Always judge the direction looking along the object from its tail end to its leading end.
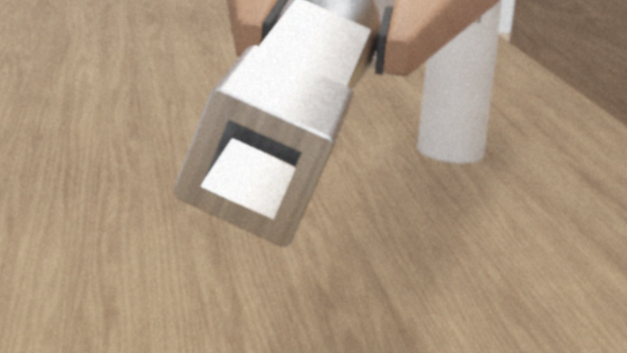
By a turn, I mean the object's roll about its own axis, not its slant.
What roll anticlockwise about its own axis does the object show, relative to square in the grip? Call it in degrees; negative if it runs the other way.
18

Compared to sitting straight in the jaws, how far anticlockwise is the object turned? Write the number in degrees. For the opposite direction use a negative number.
18
